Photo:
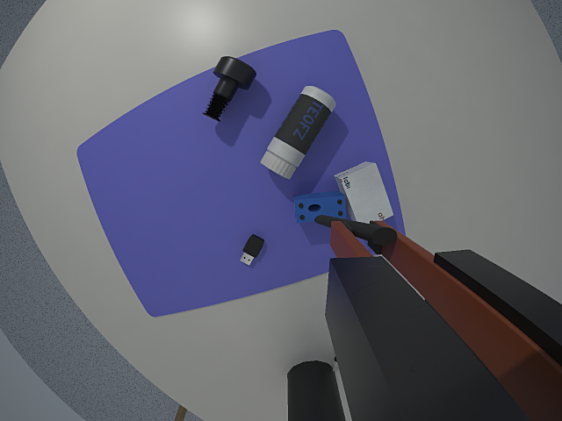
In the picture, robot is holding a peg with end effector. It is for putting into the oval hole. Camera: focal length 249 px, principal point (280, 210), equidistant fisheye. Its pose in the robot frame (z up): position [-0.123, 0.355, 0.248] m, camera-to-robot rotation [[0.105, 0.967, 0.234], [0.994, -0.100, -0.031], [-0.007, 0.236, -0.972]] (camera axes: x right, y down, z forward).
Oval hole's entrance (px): (314, 208)
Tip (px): (322, 219)
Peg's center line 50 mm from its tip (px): (346, 226)
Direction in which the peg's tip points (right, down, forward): [-0.11, -0.04, 0.99]
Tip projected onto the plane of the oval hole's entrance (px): (314, 206)

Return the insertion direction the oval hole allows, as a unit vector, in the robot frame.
[0.00, 0.00, -1.00]

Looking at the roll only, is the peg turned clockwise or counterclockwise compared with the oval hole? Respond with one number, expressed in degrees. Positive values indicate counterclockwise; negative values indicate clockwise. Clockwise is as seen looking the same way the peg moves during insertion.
-6

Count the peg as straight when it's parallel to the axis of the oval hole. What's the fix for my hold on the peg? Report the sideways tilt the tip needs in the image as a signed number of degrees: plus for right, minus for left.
7°

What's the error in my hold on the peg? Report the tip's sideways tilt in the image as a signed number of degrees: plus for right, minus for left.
-7°

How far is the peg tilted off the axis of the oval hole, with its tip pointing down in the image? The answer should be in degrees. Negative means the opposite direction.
12

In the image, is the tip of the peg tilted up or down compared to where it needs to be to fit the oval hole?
down

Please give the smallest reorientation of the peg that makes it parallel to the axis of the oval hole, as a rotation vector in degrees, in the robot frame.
[8, 11, 0]

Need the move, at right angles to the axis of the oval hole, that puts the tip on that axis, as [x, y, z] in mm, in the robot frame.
[1.9, 0.0, 0.0]
